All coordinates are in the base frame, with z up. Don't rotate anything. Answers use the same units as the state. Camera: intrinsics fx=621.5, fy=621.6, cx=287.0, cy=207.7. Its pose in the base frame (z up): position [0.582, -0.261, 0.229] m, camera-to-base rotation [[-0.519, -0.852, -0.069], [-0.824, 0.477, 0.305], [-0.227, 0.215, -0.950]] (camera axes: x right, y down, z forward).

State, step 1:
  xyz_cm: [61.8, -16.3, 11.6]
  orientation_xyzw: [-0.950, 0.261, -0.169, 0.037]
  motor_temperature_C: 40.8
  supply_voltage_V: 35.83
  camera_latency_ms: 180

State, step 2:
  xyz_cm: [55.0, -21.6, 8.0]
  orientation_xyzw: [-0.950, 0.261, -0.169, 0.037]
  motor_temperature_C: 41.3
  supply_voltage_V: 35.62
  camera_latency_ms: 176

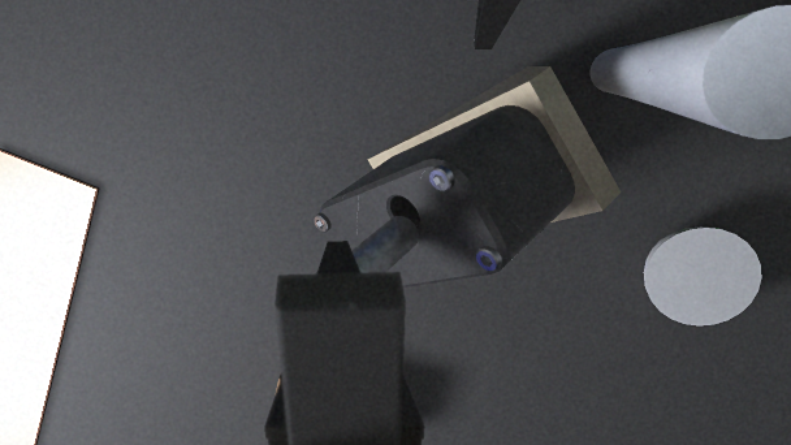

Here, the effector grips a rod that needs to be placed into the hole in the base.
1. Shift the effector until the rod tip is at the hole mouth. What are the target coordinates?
[55.4, -21.8, 7.9]
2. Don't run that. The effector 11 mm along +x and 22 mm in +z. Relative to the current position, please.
[1.1, 0.0, 2.2]
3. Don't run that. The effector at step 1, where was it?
[61.8, -16.3, 11.6]
